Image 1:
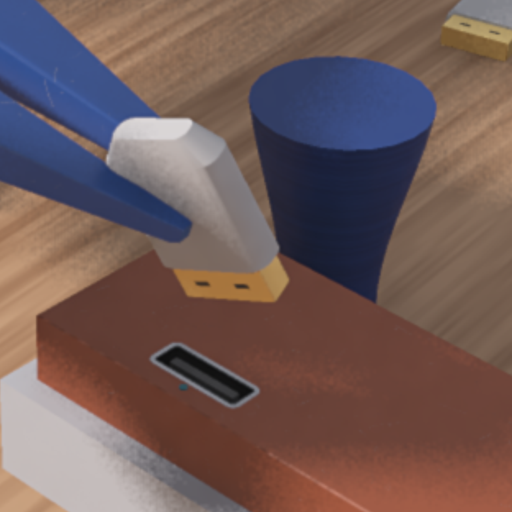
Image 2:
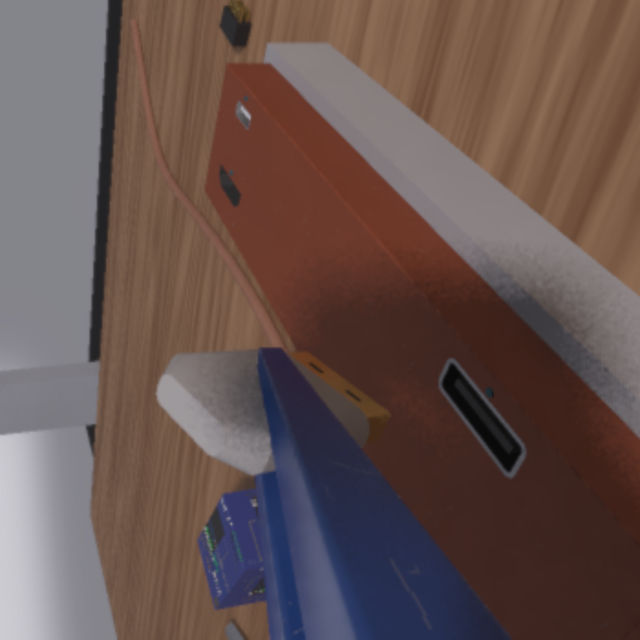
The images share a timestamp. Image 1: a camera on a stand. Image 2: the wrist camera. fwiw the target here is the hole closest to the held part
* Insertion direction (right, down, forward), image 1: [-0.04, 0.81, 0.59]
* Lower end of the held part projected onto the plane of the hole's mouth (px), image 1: [233, 393]

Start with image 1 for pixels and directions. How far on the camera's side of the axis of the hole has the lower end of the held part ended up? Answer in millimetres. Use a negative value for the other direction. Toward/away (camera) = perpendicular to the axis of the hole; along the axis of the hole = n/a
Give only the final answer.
6.3

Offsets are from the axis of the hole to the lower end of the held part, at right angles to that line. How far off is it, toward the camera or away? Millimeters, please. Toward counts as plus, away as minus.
+6.3 mm
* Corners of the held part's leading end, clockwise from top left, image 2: [306, 350], [392, 413], [378, 443], [295, 377]

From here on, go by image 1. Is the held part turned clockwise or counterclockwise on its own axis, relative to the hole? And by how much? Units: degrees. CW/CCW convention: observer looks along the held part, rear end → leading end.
Counterclockwise, 11°

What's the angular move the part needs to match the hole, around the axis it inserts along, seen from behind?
11 degrees clockwise
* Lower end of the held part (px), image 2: [340, 394]
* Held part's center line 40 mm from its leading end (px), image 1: [159, 141]
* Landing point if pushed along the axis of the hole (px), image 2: [454, 381]
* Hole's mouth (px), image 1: [204, 374]
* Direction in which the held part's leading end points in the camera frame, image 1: [0.39, 0.71, 0.59]
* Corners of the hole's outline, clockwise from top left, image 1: [152, 359], [176, 344], [256, 390], [233, 406]
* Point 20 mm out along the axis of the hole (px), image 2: [394, 425]
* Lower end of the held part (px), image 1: [238, 288]
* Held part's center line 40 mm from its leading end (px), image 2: [202, 411]

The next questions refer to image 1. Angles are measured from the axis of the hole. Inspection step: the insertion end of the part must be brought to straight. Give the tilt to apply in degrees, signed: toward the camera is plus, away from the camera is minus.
4°

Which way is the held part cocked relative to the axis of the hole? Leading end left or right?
Right

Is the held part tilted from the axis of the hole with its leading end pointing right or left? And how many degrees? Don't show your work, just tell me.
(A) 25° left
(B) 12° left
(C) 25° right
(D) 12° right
C
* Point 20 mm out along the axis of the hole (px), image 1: [207, 299]
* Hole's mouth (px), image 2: [478, 414]

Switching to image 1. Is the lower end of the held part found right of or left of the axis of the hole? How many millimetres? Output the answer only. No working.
Right, 6.4 mm

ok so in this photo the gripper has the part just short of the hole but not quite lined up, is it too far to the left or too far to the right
too far to the right
